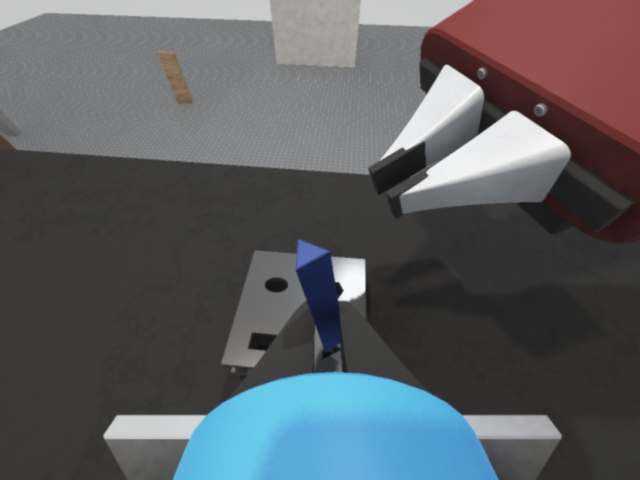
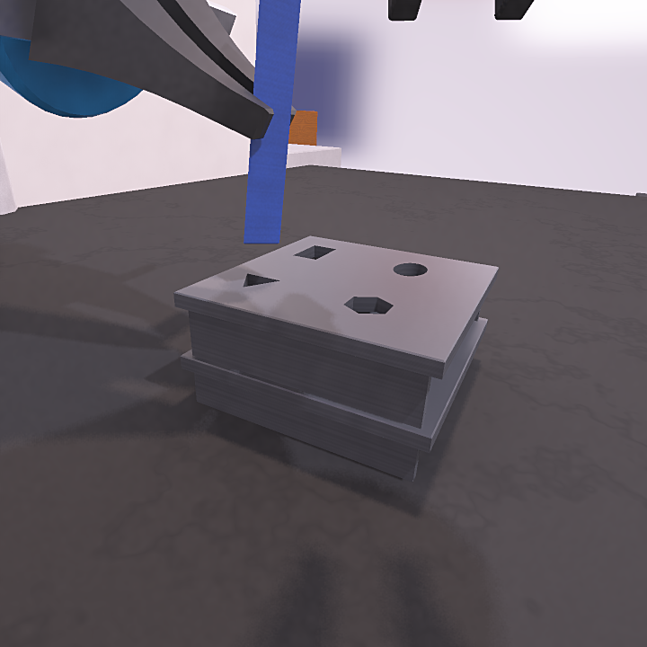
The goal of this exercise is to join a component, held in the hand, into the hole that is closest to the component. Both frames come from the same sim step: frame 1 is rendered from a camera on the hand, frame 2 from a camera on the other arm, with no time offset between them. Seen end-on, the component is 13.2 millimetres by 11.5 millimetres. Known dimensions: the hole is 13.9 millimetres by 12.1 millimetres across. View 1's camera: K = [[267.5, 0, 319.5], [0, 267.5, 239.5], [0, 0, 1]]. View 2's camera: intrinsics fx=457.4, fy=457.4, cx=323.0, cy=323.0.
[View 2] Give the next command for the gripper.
Tilt the component's upper end 5° left and 5° closer to the camera, pivoting on its tip. Turn it 5° clockwise, as seen from its upper end. Move the component 0.9 mm farther from the camera. Then slide it straight in.
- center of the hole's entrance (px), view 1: (329, 348)
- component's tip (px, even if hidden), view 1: (331, 341)
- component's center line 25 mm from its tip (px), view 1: (327, 324)
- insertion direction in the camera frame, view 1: [0.00, 0.61, 0.79]
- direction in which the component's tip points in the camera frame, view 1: [0.13, 0.63, 0.76]
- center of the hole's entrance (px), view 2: (257, 280)
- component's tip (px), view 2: (255, 242)
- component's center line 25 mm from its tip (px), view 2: (261, 160)
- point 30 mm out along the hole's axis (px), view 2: (254, 188)
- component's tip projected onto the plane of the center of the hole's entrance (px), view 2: (256, 281)
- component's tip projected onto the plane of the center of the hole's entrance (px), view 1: (330, 347)

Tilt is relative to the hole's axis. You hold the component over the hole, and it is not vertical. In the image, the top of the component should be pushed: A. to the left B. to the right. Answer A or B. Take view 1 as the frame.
B

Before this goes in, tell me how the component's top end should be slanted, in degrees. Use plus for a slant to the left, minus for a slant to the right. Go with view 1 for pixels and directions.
-8°
